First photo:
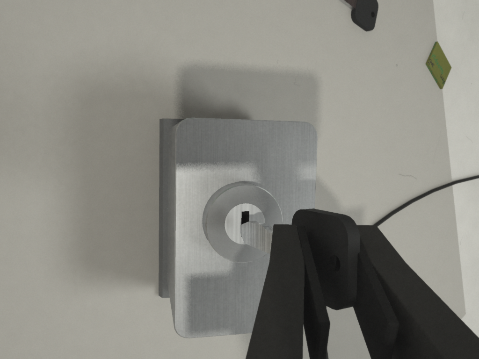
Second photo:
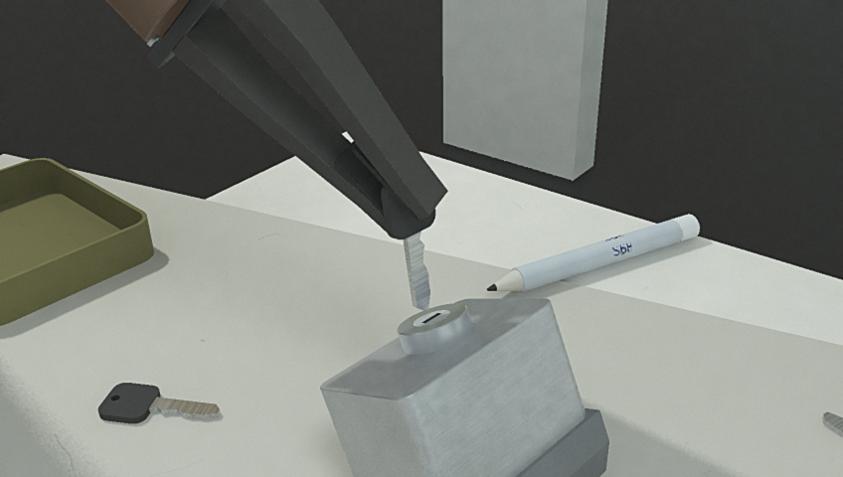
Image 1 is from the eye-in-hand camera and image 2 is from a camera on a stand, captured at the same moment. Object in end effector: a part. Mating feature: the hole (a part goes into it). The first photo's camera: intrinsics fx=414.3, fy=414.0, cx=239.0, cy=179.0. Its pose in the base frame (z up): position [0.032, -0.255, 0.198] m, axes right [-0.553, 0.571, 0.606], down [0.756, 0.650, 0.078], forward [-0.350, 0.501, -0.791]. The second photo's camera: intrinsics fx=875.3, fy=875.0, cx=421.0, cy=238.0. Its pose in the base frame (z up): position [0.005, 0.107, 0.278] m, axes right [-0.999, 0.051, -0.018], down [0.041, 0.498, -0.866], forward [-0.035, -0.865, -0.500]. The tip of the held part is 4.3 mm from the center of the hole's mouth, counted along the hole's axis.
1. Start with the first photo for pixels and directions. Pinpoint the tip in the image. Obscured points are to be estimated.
(243, 228)

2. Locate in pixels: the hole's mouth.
(245, 223)

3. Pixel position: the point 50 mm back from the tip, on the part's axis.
(340, 262)

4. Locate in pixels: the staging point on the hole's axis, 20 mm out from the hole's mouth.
(260, 236)

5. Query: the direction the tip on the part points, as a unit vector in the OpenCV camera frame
[-0.46, -0.06, 0.89]

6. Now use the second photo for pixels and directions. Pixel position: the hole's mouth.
(431, 318)

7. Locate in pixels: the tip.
(423, 308)

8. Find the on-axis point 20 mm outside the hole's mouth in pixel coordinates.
(415, 270)

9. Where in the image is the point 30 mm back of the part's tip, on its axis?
(413, 237)

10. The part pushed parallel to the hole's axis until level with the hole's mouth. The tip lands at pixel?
(427, 319)

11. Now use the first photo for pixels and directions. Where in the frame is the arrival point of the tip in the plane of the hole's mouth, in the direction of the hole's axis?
(240, 226)

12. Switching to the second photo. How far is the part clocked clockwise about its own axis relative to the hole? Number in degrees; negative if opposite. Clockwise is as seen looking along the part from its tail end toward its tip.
-1

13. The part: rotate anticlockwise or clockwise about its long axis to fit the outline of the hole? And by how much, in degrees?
clockwise, 1 deg

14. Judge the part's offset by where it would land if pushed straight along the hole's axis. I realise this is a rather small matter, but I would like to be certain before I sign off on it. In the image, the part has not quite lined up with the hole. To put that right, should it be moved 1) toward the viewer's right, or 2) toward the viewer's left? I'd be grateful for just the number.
1

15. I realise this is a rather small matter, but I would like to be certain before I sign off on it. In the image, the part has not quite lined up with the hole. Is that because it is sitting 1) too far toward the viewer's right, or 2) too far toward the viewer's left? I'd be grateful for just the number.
2

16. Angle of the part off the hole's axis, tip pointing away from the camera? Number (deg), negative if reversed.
11

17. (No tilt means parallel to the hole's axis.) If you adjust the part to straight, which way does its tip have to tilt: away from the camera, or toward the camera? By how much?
Toward the camera, 11 degrees

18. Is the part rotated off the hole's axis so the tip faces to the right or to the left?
left

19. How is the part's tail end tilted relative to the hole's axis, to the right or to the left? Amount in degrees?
right, 10 deg

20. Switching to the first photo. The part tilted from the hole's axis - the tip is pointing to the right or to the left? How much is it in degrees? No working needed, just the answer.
left, 15 deg

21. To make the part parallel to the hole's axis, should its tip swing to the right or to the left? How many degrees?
right, 15 deg

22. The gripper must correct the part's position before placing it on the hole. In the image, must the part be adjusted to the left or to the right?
To the right

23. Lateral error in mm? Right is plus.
-1.6 mm
